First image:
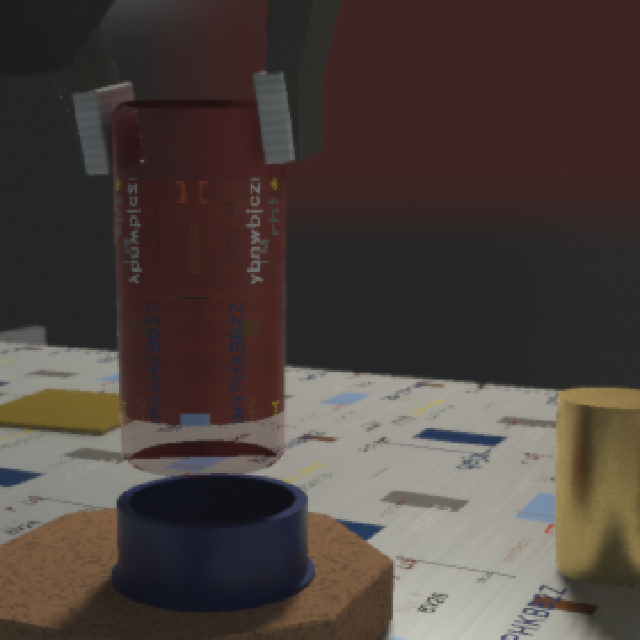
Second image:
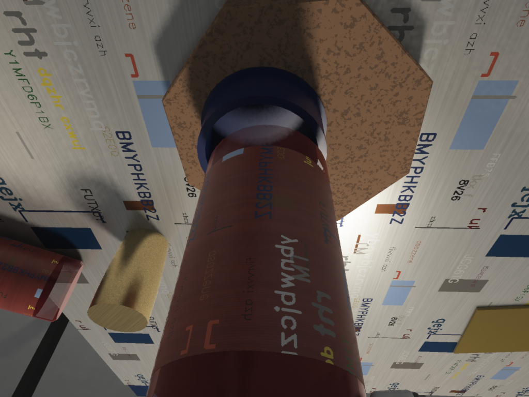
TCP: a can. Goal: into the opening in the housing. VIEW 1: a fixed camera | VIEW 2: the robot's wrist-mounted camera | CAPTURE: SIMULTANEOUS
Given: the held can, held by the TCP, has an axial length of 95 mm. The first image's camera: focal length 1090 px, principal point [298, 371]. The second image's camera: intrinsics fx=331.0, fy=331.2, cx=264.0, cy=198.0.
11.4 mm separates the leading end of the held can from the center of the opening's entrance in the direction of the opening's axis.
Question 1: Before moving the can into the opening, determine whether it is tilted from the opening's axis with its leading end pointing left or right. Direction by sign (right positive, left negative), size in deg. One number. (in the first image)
0

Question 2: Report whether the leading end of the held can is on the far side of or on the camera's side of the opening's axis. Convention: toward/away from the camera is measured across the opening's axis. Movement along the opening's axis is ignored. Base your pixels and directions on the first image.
Far side

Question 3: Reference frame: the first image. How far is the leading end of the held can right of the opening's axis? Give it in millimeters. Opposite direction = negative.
-2

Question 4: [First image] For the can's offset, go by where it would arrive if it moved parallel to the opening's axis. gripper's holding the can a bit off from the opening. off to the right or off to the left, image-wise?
to the left
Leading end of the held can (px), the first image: [204, 457]
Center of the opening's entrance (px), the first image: [212, 498]
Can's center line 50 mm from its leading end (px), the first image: [201, 277]
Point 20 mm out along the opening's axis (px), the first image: [211, 428]
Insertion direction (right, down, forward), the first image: [0.00, 0.98, 0.17]
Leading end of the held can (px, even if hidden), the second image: [267, 174]
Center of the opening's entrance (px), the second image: [261, 156]
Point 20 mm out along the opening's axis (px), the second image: [259, 188]
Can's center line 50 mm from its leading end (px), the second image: [262, 288]
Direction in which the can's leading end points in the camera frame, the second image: [0.04, -0.68, 0.73]
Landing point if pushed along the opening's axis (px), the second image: [268, 156]
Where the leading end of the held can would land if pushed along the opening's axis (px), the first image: [204, 497]
